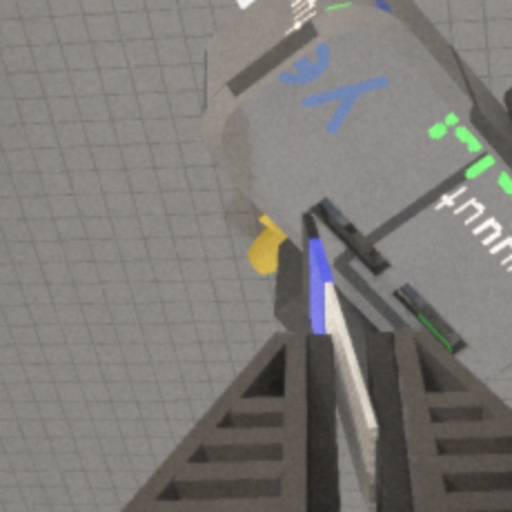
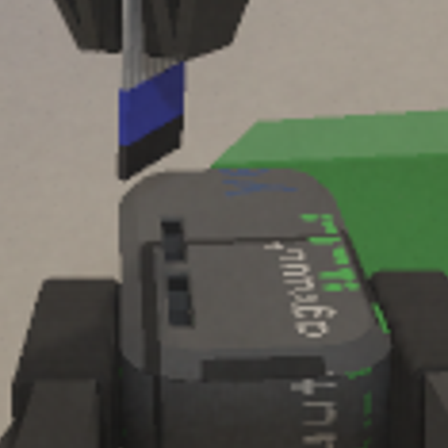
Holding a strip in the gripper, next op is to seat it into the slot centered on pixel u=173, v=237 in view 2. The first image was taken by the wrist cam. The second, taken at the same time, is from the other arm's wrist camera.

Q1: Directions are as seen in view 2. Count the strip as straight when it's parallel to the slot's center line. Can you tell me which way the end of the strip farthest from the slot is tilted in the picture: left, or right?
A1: Right
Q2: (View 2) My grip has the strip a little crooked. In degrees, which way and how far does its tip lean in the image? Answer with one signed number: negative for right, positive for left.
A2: 3°
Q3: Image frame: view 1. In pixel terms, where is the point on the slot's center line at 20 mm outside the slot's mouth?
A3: [375, 372]
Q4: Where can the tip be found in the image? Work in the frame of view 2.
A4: [150, 162]
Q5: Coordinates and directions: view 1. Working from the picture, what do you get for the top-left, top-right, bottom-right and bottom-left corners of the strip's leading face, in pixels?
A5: [301, 213], [312, 211], [313, 293], [303, 295]
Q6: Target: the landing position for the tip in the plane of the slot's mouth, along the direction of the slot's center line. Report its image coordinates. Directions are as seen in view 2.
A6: [151, 218]
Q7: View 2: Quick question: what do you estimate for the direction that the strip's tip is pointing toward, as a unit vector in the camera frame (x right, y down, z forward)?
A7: [-0.04, 0.91, 0.41]
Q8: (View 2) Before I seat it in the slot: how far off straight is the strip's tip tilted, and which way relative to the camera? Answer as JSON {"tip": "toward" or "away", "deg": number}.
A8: {"tip": "away", "deg": 8}
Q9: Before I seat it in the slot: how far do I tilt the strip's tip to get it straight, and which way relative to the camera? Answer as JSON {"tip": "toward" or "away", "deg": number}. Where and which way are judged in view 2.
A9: {"tip": "toward", "deg": 8}
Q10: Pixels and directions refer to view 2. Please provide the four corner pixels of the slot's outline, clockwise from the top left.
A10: [161, 217], [181, 216], [187, 260], [164, 261]
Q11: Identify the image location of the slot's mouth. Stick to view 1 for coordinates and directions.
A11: [351, 239]
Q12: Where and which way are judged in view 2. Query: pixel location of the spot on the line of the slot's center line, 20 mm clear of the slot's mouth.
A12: [170, 47]
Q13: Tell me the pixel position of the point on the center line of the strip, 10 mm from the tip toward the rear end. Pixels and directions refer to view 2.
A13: [153, 74]
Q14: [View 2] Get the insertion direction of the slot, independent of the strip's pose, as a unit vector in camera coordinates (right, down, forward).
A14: [0.01, 0.96, 0.29]
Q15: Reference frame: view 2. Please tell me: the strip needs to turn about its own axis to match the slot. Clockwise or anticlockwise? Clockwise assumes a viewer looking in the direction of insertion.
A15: Anticlockwise
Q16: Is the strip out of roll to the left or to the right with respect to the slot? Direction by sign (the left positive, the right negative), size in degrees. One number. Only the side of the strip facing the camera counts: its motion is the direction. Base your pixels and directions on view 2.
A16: +37
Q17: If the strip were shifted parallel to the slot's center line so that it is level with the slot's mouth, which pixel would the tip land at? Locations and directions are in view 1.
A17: [303, 217]
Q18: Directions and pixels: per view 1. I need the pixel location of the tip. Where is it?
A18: [307, 254]
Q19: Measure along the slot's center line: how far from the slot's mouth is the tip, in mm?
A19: 6 mm
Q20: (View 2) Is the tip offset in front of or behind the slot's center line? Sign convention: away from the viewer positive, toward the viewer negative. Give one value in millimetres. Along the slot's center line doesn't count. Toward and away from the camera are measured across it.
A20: +5
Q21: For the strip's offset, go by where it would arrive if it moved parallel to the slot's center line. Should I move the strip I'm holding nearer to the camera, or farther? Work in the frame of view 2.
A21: I should move it nearer.
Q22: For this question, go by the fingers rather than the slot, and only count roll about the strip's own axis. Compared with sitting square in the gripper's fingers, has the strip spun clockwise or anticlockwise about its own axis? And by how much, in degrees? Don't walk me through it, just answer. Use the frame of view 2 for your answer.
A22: 1 deg clockwise
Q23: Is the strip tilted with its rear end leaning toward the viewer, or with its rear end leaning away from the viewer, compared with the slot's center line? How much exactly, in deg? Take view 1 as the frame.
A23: 5 deg away
